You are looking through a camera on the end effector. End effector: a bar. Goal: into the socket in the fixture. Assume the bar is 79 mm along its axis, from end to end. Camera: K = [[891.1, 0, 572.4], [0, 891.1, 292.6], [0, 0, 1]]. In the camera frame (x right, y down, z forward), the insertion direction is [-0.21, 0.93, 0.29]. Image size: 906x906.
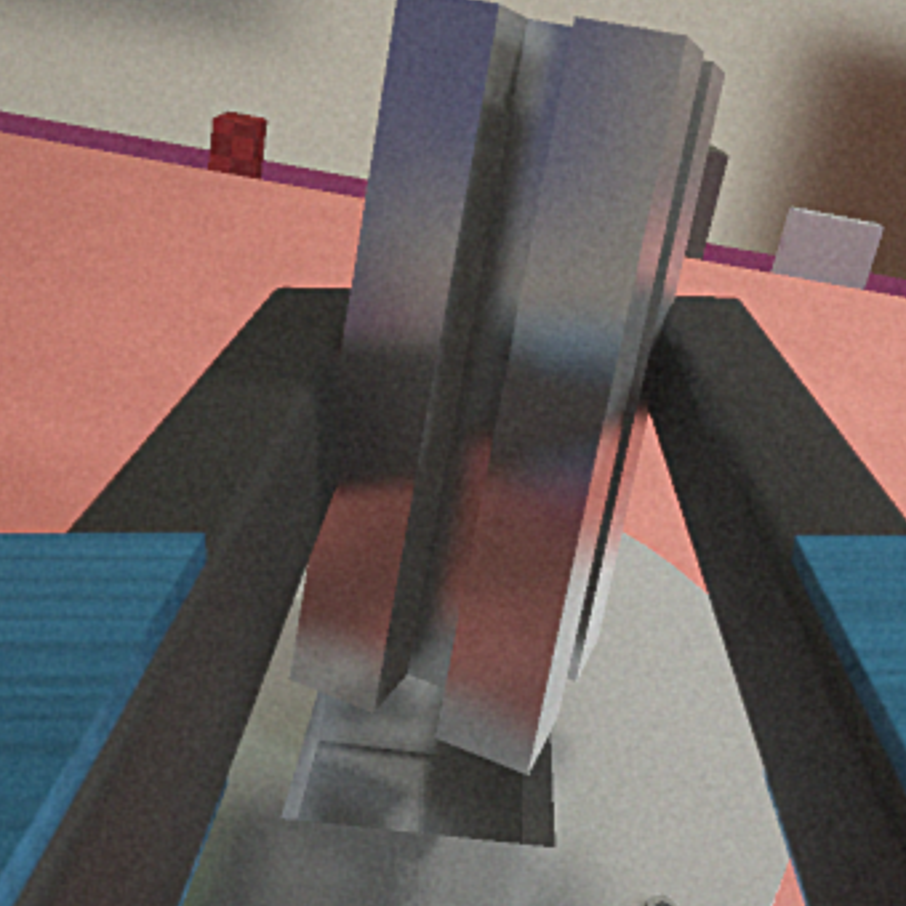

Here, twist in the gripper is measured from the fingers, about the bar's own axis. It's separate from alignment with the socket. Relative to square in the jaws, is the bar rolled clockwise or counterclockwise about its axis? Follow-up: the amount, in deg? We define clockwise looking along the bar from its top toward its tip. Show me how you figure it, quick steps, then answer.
Across its tip, its midline runs from (355, 619) to (567, 698)
Square in the fingers, that would run from (340, 641) to (572, 673)
So it's rolled about 20° clockwise
Answer: Clockwise, 20°
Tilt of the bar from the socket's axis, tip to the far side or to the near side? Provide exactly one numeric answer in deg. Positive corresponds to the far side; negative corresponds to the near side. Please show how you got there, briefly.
Tip at (457, 657)
50 mm back along its center line: (531, 281)
If it were straight, that would be at (533, 293)
The difference has a component of 14.3 px to the far side
At about 2.53 px/mm, that's 14.3 / 2.53 = 5.7 mm
Its top leans asin(5.7 / 50) = 7° that way, so its tip points to the near side
Answer: -7
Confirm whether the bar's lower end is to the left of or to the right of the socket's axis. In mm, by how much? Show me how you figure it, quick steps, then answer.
Tip at (457, 657), socket at (433, 727)
Gap along the axis ≈ 9.9 mm
Pushed straight in, it lands at (445, 719)
Its miss has a component of 10.1 px right
Scale that way ≈ 7.66 px/mm
Offset = 10.1 / 7.66 = 1.3 mm
Answer: Right, 1.3 mm
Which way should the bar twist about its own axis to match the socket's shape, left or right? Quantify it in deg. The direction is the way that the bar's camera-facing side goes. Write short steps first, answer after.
Across its tip, its midline runs from (355, 619) to (567, 698)
Matched to the socket, that would run from (340, 642) to (572, 672)
So it's rolled about 21° left
Answer: Right, 21°
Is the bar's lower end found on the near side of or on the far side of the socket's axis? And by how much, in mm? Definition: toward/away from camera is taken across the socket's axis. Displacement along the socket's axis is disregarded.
Far side, 1.7 mm
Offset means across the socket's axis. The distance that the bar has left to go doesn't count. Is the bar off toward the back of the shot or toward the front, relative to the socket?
Toward the back
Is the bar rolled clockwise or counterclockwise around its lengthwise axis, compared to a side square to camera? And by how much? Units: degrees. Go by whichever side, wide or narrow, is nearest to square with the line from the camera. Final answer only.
Clockwise, 17°
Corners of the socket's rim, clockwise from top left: (335, 631), (547, 659), (555, 847), (280, 818)
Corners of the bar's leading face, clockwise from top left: (289, 679), (407, 572), (598, 639), (527, 775)
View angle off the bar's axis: 57°
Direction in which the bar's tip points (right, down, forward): [-0.20, 0.96, 0.18]
